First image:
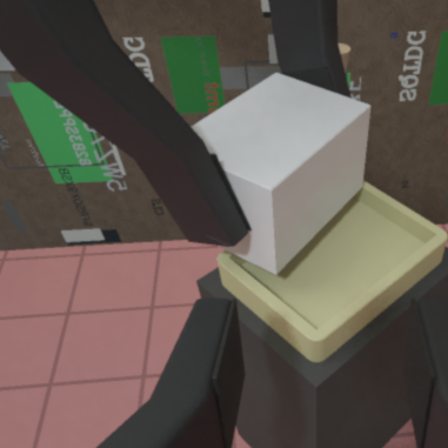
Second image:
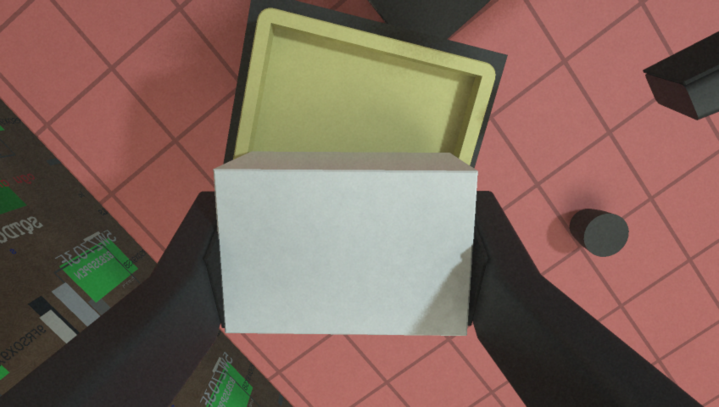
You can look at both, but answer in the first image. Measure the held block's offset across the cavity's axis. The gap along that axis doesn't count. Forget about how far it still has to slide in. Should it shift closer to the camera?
Yes
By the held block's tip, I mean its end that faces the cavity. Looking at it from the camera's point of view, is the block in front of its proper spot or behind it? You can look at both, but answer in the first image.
behind
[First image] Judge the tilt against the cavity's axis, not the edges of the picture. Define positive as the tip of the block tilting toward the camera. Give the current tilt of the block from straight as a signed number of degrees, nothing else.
2
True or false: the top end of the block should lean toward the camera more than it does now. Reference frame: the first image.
True
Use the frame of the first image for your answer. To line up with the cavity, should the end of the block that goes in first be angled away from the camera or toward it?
away
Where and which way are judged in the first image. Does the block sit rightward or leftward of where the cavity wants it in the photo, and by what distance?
Leftward, 20.1 mm
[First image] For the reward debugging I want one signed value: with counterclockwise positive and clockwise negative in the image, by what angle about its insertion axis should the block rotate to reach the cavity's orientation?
-13°
